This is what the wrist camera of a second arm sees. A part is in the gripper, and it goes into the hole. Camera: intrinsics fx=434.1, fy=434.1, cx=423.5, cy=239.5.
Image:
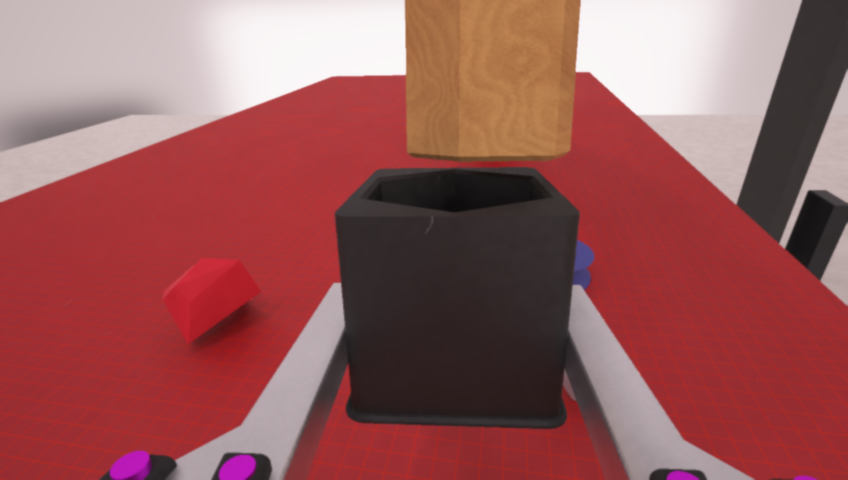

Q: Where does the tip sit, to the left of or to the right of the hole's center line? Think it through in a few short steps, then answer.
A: Tip at (489, 156), hole at (454, 186)
Gap along the axis ≈ 6.1 mm
Pushed straight in, it lands at (488, 180)
Its miss has a component of 33.8 px to the right
Scale that way ≈ 4.0 px/mm
Offset = 33.8 / 4.0 = 8.4 mm
=> Right
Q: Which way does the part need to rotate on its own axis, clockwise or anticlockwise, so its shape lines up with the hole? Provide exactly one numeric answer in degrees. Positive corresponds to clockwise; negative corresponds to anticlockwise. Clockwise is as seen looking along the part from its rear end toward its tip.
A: -22
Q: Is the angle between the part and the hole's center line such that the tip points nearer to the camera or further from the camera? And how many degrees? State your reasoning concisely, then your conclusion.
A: Tip at (489, 156)
30 mm back along its center line: (493, 27)
If it were straight, that would be at (492, 25)
The difference has a component of 1.5 px further from the camera
At about 0.61 px/mm, that's 1.5 / 0.61 = 2.5 mm
Its rear end leans asin(2.5 / 30) = 5° that way, so its tip points nearer to the camera
=> 5 deg nearer
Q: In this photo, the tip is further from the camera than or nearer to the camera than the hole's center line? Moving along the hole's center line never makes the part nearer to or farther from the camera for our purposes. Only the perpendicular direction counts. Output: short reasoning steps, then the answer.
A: Tip at (489, 156), hole at (454, 186)
Gap along the axis ≈ 6.1 mm
Pushed straight in, it lands at (488, 180)
Its miss has a component of 5.8 px further from the camera
Scale that way ≈ 0.8 px/mm
Offset = 5.8 / 0.8 = 7.2 mm
=> Further
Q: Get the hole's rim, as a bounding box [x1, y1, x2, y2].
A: [366, 170, 545, 209]
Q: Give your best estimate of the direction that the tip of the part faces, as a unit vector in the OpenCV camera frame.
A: [0.01, 0.97, 0.25]
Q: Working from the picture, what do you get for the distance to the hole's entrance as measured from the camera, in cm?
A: 10.7 cm
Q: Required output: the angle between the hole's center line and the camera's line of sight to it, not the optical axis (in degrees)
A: 78
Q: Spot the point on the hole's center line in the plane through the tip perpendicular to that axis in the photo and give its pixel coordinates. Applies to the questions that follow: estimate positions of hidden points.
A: (454, 161)
